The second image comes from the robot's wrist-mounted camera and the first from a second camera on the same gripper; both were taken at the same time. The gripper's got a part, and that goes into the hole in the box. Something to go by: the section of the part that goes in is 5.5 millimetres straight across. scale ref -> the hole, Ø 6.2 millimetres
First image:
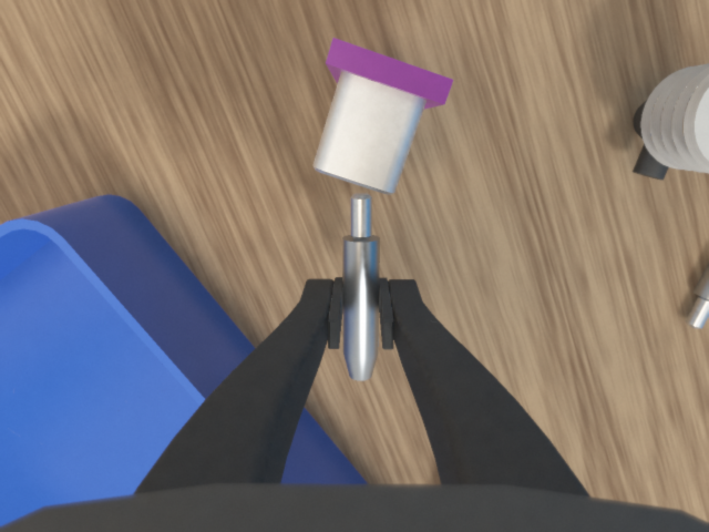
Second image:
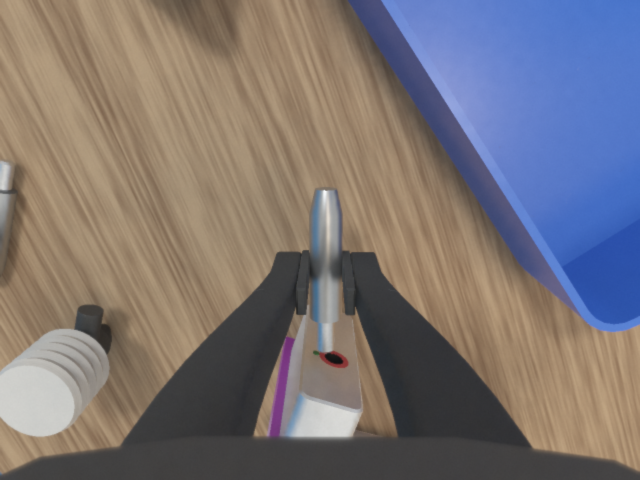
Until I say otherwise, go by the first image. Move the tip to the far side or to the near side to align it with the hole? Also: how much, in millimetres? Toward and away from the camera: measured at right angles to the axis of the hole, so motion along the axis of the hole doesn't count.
4 mm to the far side
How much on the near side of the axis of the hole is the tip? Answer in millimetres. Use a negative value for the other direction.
4
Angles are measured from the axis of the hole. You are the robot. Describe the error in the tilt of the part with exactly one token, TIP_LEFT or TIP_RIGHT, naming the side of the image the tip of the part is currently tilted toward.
TIP_LEFT
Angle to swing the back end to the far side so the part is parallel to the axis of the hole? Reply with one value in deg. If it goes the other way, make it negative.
-1
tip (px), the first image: [361, 194]
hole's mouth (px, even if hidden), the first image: [350, 172]
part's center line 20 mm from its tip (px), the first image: [361, 272]
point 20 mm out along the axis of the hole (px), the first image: [327, 246]
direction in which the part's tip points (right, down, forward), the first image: [0.00, -0.96, -0.26]
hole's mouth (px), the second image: [333, 358]
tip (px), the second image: [325, 350]
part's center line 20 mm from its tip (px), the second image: [325, 287]
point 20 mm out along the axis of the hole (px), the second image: [355, 302]
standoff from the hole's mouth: 4 mm
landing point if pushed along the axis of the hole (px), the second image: [321, 361]
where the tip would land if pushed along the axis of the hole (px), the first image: [366, 178]
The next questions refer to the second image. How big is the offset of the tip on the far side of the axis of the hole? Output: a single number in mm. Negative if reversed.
-4
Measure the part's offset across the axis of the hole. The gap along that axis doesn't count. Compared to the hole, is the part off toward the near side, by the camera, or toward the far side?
Toward the near side, 4 mm.
